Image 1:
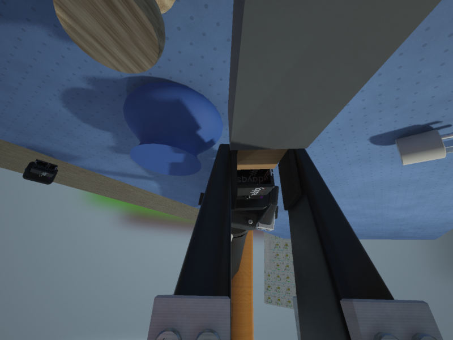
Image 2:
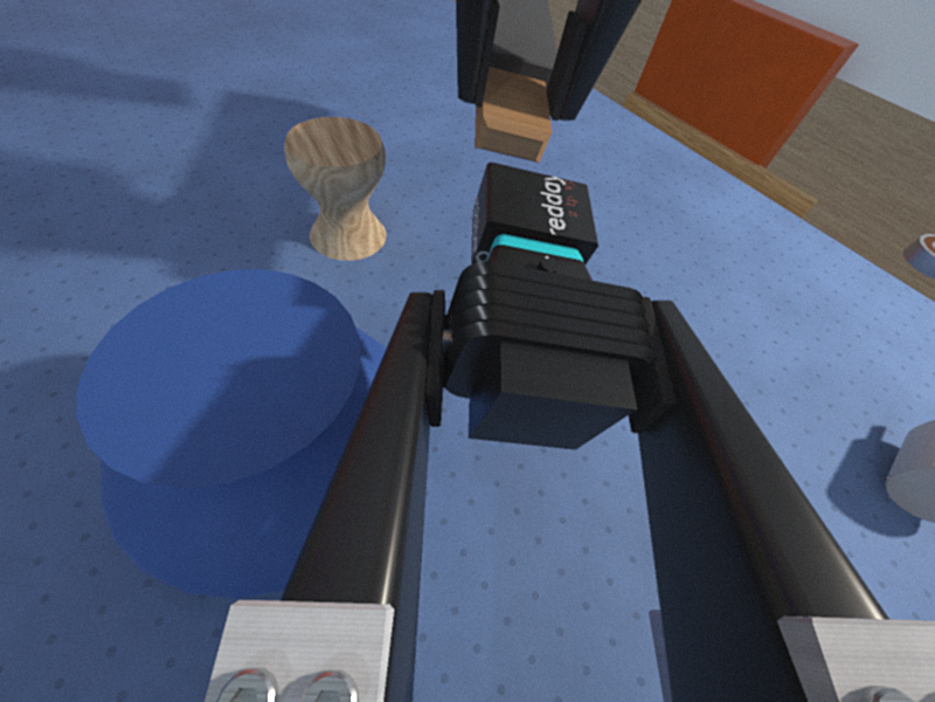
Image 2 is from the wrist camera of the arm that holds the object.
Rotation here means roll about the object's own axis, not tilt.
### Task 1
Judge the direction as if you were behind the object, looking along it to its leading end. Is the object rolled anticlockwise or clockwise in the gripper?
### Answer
Clockwise
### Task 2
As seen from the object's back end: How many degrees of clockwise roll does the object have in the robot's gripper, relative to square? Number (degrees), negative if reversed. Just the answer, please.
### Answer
+12.1
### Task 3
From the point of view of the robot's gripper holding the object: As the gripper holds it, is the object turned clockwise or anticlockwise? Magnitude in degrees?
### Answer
Clockwise, 12.1 degrees
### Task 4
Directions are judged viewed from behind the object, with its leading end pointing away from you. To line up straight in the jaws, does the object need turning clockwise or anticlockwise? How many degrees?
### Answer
Anticlockwise, 12.1 degrees
